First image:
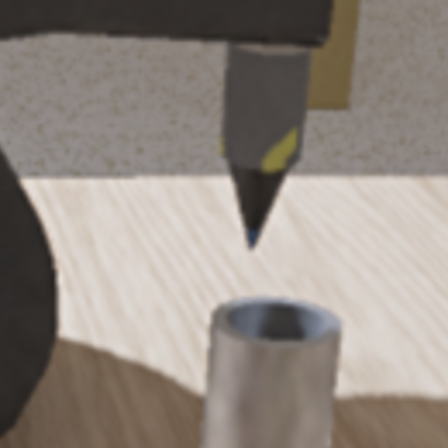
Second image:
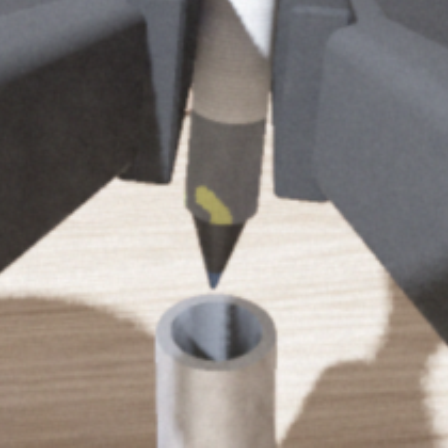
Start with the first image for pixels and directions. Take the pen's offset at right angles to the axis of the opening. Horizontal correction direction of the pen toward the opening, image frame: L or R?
R
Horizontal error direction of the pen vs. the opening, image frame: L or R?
L
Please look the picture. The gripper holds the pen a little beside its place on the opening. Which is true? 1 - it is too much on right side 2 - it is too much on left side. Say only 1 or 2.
2
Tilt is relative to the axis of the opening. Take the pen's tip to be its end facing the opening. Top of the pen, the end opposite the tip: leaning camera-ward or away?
Camera-ward
